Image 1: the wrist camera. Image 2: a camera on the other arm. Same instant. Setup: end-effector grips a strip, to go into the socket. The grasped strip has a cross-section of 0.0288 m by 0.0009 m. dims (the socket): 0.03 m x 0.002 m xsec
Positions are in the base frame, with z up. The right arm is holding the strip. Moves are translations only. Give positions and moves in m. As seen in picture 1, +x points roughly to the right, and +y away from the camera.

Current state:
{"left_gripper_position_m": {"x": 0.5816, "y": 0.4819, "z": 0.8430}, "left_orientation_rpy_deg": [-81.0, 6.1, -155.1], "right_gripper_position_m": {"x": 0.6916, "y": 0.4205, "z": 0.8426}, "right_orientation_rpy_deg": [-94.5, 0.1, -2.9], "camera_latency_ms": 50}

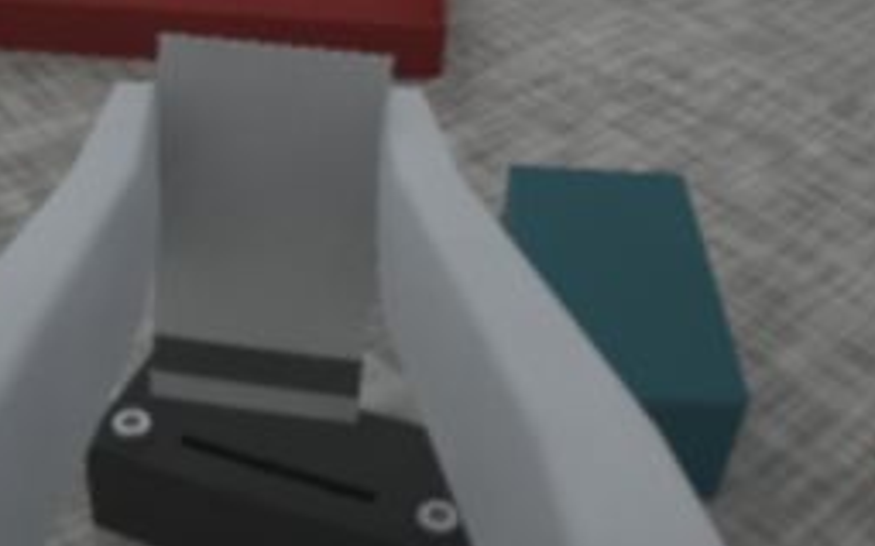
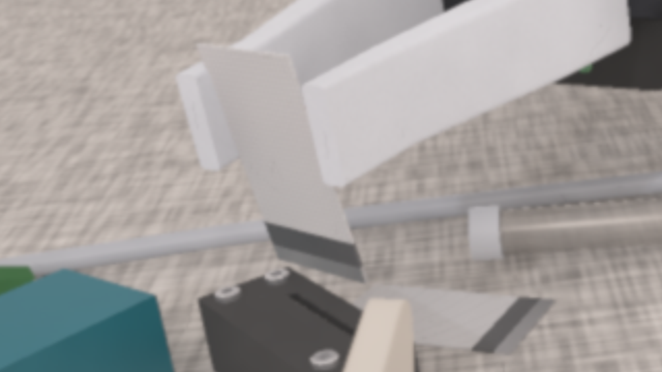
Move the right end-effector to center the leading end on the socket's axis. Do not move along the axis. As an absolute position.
{"x": 0.6949, "y": 0.4192, "z": 0.8426}
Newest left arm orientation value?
[-81.0, 6.1, -155.1]
